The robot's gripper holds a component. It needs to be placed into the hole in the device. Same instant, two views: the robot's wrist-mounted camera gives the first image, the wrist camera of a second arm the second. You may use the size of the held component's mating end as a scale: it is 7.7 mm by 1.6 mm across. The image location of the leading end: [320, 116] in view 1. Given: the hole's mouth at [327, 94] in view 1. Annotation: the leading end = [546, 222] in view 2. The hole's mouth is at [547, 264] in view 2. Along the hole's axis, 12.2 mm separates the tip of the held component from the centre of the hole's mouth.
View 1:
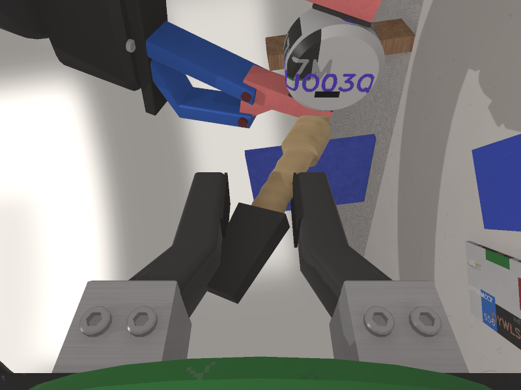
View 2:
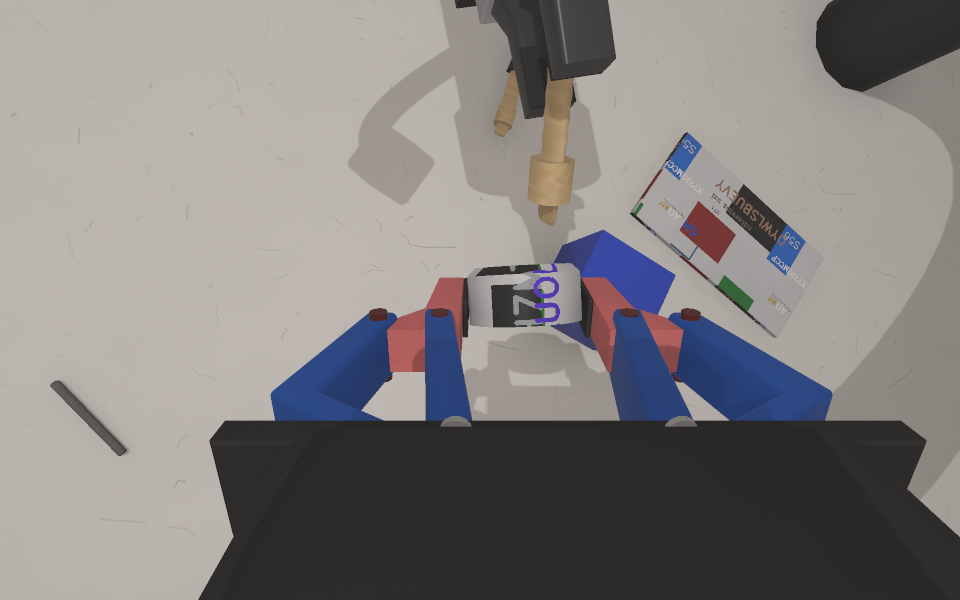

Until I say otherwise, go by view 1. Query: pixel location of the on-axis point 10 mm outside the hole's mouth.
[330, 113]
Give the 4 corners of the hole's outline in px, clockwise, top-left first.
[315, 91], [340, 91], [338, 97], [314, 97]
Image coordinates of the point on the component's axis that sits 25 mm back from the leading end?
[290, 168]
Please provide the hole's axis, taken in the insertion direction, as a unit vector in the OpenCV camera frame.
[0.00, -0.81, 0.58]
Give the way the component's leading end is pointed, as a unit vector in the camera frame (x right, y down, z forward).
[0.45, -0.73, 0.51]
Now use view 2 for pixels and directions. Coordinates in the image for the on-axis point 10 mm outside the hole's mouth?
[545, 231]
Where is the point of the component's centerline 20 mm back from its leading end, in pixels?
[553, 152]
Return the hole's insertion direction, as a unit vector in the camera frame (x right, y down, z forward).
[0.05, 1.00, 0.04]
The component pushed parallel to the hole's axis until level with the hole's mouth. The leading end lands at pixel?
[548, 264]
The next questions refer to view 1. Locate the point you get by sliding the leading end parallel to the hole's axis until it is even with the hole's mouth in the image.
[317, 92]
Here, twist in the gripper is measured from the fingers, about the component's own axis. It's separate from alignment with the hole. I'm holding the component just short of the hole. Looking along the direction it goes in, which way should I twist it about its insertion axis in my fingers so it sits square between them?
Clockwise
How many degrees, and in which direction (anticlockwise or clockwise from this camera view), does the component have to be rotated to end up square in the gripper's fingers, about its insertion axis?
16°, clockwise
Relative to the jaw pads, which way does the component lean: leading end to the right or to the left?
Right
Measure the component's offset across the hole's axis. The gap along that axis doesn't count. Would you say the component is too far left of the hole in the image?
Yes
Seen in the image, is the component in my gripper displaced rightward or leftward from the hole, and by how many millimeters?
Leftward, 3.2 mm
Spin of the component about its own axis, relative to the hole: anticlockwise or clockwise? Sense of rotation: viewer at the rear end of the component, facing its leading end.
Anticlockwise
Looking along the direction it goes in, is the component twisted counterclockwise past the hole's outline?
Yes.
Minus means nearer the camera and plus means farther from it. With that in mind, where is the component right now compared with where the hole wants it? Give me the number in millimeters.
-1.6 mm
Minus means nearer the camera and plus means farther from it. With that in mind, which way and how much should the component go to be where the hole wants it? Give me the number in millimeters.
+1.6 mm
